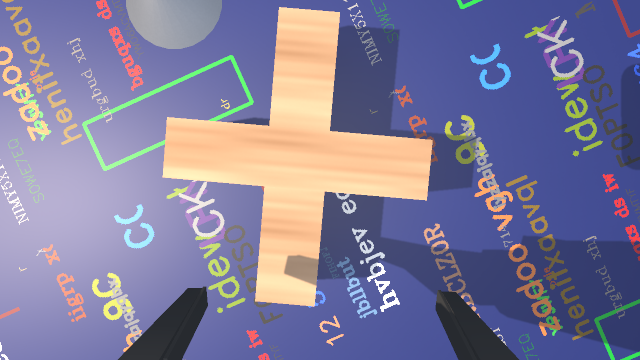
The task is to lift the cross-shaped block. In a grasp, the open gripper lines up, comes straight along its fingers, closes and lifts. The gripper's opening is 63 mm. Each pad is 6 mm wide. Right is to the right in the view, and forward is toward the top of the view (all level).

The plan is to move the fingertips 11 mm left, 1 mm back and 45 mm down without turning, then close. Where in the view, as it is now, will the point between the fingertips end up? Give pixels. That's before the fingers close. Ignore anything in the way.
(295, 259)

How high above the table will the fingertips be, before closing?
13 mm

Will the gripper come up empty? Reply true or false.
false

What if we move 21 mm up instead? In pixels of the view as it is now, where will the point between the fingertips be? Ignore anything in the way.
(321, 332)

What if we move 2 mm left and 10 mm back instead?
(315, 333)

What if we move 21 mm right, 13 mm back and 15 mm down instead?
(389, 322)

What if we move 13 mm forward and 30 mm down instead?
(321, 232)

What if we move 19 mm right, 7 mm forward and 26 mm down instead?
(376, 252)

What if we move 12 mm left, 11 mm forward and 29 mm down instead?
(287, 236)
